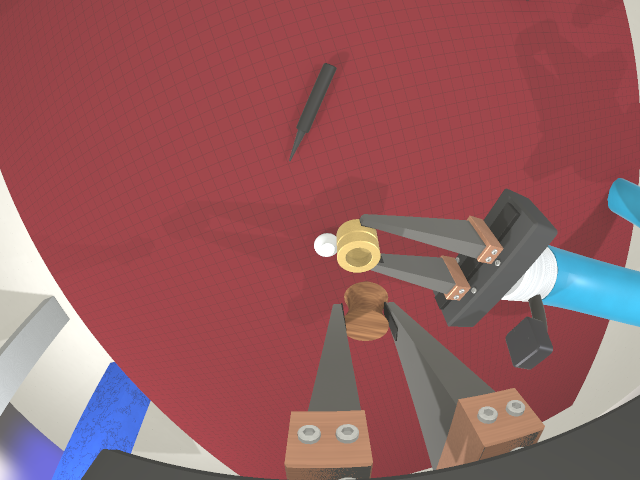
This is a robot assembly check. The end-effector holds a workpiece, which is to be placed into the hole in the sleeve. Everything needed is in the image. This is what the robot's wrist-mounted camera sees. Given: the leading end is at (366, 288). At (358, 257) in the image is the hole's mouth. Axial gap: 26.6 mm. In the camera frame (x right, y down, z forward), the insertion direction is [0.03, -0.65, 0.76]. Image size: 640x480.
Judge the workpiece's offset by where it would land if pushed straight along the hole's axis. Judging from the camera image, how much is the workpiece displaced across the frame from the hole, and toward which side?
3 mm toward the right
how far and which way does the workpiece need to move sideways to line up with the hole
3 mm left
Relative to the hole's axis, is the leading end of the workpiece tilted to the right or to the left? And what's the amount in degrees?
6° right
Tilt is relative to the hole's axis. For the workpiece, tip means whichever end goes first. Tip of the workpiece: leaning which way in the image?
Right
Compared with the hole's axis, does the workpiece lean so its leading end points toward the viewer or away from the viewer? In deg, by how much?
7° away
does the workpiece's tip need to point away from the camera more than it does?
no
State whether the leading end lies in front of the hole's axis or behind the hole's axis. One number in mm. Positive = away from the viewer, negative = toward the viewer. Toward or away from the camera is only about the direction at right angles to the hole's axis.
0
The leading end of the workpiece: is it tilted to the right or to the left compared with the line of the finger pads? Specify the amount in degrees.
9° right
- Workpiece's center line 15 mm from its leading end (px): (365, 307)
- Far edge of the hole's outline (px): (359, 267)
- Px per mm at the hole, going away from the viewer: 1.1
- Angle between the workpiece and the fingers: 23°
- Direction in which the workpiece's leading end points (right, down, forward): [0.15, -0.55, 0.82]
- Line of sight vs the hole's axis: 44°
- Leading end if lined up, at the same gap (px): (361, 289)
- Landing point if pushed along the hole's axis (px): (363, 257)
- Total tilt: 9°
